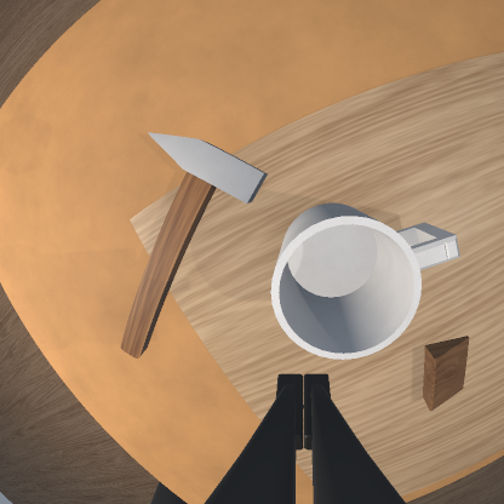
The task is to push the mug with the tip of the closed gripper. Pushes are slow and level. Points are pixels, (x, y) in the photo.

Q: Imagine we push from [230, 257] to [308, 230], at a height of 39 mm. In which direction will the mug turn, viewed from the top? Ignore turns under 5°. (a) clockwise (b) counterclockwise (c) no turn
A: a
